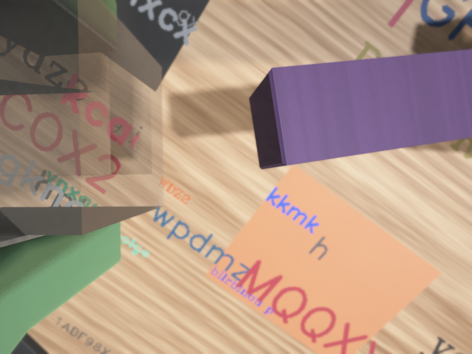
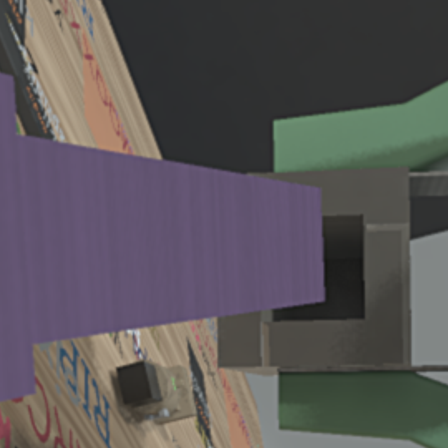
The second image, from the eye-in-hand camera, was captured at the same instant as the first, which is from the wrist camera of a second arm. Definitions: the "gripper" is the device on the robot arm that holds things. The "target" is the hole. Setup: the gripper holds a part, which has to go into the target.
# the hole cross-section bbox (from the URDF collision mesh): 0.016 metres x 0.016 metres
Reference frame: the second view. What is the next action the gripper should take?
Tilt the part's tail end 13.7 degrees right and 8.0 degrees up in the image, pivoting on its leading end. Shift the part 3 mm right. Then push it straight in.
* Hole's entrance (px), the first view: [133, 125]
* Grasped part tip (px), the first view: [263, 126]
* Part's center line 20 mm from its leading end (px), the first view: [368, 112]
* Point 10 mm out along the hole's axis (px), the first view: [194, 124]
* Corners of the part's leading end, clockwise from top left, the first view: [268, 72], [282, 162], [259, 167], [248, 98]
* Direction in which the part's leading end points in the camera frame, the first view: [-0.97, 0.15, -0.17]
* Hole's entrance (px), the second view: [312, 268]
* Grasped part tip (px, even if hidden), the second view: [271, 247]
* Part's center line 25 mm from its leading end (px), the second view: [188, 246]
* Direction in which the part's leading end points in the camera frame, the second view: [0.36, -0.14, 0.92]
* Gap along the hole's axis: 21 mm
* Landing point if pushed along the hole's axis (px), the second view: [290, 268]
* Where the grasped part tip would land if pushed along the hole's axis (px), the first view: [141, 129]
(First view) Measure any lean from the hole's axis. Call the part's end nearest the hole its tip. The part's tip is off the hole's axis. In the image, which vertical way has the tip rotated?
Down
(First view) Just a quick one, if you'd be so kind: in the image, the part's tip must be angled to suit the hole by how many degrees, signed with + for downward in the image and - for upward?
-5.5°
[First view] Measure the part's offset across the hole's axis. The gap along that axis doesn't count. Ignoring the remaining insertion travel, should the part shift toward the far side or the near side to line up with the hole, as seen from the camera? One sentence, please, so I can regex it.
It should shift toward the near side.
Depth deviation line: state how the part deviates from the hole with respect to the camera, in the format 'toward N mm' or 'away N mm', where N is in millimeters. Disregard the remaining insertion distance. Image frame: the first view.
away 3 mm
